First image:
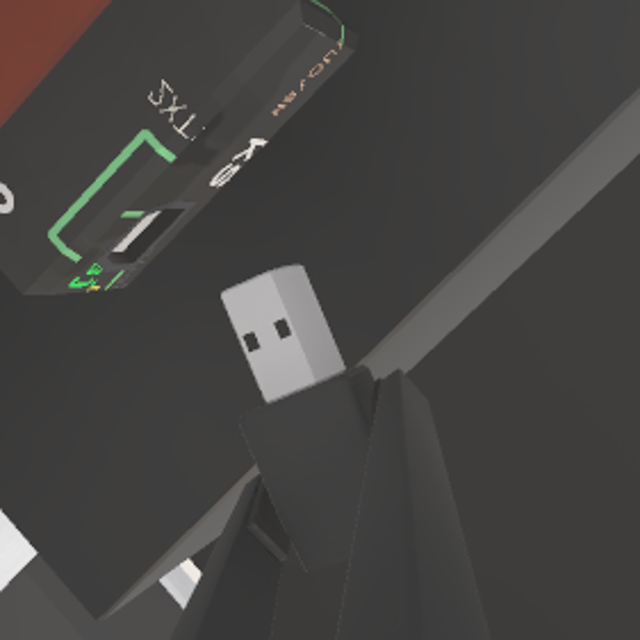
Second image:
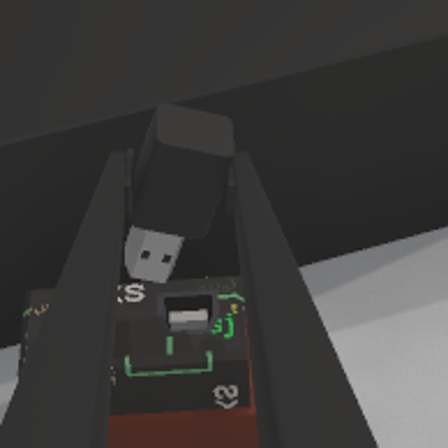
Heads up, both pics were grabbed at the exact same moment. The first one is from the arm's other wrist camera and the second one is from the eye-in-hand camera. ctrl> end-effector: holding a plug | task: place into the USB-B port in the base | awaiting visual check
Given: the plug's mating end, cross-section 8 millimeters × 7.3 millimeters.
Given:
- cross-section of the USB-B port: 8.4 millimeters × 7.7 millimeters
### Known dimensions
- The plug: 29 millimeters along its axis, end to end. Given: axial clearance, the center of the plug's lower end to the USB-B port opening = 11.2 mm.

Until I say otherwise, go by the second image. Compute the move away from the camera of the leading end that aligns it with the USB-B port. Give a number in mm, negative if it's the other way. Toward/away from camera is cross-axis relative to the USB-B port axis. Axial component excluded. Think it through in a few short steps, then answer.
The second image: leading end at (147, 265), USB-B port at (188, 312)
The first image: leading end at (256, 279), USB-B port at (142, 236)
Let g be the gap along the axis, d the offset away from the second image's camera, and s the offset to the right in the second image
s ≈ -5.8 mm
In the second image it looks 8.3 mm out along the axis: 0.67 g + 0.74 d + 0.02 s = 8.3
In the first image it looks 10.3 mm out along the axis: 0.96 g + 0.27 d + 0.12 s = 10.3
Solving: g = 11.1 mm, d = 1.3 mm
Final answer: -1.3
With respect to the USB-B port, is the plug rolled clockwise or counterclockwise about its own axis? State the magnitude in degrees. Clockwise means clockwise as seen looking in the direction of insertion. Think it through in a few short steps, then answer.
Across its leading end, its midline runs from (124, 261) to (171, 270)
Matched to the USB-B port, that would run from (124, 261) to (171, 269)
So it's rolled about 1° clockwise
Final answer: clockwise, 1 degree
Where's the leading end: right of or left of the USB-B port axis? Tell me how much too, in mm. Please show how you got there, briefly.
Leading end at (147, 265), USB-B port at (188, 312)
Gap along the axis ≈ 11.2 mm
Pushed straight in, it lands at (154, 311)
Its miss has a component of 33.9 px left
Scale that way ≈ 5.85 px/mm
Offset = 33.9 / 5.85 = 5.8 mm
Final answer: left, 5.8 mm
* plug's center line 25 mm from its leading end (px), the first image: (352, 505)
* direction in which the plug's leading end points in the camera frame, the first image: [-0.38, -0.92, -0.09]
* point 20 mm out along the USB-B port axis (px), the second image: (179, 227)
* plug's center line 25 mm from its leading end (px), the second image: (188, 151)
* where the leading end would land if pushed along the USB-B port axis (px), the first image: (184, 196)
